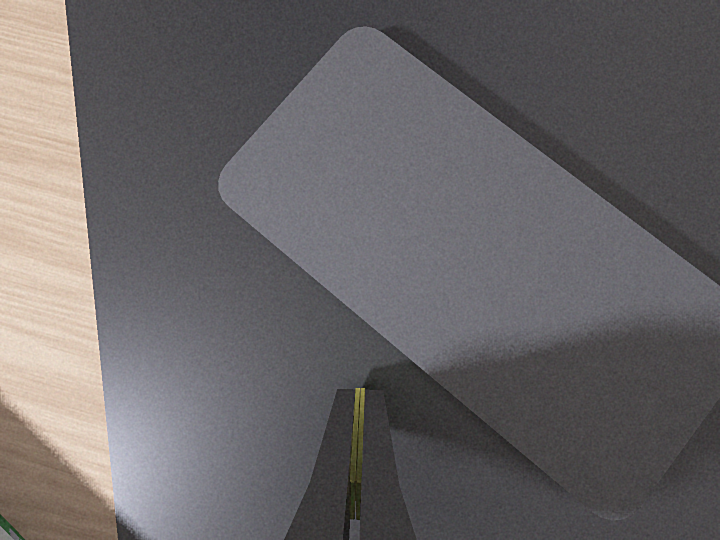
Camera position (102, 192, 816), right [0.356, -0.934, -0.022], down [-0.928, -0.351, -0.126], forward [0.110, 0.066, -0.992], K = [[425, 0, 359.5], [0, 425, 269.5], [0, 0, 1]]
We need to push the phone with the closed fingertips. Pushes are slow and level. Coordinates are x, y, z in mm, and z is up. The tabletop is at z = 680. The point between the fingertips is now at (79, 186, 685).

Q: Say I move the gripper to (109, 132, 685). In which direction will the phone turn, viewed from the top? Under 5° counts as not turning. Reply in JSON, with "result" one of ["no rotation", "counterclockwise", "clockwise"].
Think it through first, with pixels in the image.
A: The push goes from (360, 404) to (565, 374).
In the image, it goes mostly right.
The center of mass is at (475, 256).
The push's line passes below the center of mass.
Pushing right, below the center of mass, turns it counterclockwise.
Answer: {"result": "counterclockwise"}

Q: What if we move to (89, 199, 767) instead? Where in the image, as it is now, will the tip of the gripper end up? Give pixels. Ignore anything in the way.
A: (264, 409)
